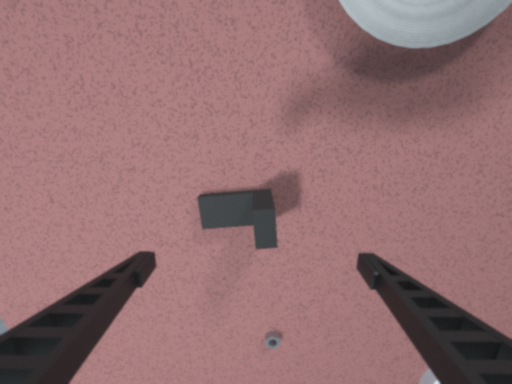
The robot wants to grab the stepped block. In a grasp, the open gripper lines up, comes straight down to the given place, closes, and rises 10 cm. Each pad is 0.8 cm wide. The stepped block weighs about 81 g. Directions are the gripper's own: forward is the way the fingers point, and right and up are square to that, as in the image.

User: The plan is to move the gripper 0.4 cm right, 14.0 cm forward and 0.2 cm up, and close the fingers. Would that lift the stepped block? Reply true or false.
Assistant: false
